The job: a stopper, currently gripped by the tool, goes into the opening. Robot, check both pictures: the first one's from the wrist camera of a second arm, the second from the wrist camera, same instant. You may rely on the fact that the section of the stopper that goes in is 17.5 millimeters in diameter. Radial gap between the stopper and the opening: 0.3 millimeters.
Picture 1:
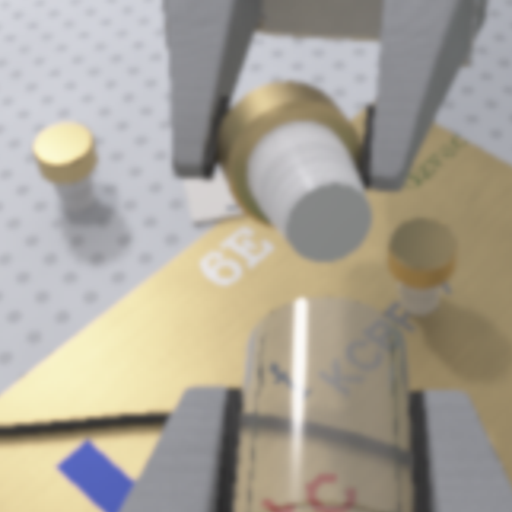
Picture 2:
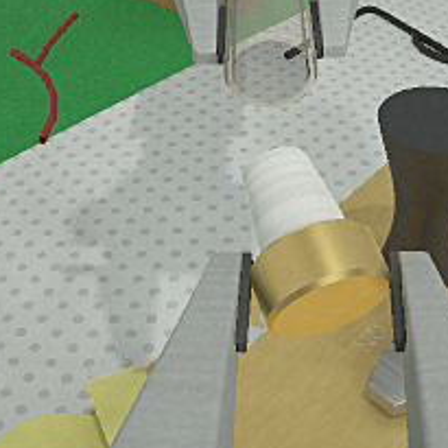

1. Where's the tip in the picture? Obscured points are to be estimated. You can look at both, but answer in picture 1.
(329, 223)
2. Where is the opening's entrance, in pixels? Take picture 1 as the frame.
(326, 353)
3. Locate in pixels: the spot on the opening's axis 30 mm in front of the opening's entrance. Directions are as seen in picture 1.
(329, 212)
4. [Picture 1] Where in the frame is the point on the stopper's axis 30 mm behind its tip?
(284, 147)
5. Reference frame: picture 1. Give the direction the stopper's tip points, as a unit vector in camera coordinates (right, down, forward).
[0.26, 0.42, -0.87]
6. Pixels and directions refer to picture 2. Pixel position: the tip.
(274, 169)
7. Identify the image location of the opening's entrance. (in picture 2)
(270, 72)
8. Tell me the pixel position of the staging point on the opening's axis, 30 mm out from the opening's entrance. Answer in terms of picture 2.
(274, 163)
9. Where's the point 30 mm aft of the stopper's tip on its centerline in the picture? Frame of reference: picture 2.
(327, 297)
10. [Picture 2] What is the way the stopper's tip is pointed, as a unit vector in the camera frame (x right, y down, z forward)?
[-0.33, -0.74, 0.59]
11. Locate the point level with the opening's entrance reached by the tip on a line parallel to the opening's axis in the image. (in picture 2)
(271, 79)
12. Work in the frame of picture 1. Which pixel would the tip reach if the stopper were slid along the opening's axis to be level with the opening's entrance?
(327, 362)
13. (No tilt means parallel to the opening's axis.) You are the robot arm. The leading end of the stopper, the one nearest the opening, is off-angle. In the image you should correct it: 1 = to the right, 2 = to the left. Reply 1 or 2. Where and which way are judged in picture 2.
1
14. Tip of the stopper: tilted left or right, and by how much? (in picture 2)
Left by 16°
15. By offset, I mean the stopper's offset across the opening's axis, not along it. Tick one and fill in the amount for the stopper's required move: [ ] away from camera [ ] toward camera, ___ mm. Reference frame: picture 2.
Toward camera, 1.9 mm
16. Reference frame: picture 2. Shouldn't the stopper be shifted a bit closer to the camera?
Yes
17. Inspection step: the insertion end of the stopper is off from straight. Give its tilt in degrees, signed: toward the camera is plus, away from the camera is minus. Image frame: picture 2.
11°
